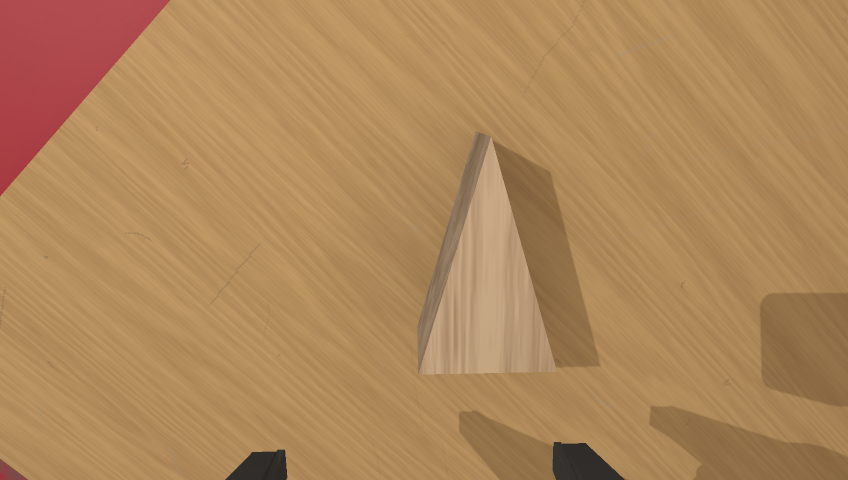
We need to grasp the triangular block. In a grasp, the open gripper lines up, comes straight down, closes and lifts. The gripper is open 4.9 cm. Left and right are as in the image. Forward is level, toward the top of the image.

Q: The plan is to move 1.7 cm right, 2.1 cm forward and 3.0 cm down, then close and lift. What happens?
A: A finger catches its edge, and pushes it aside.

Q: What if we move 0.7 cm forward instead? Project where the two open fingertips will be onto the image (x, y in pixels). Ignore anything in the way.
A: [284, 430] and [554, 423]

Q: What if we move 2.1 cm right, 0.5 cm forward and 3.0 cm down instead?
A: [402, 364] and [611, 359]
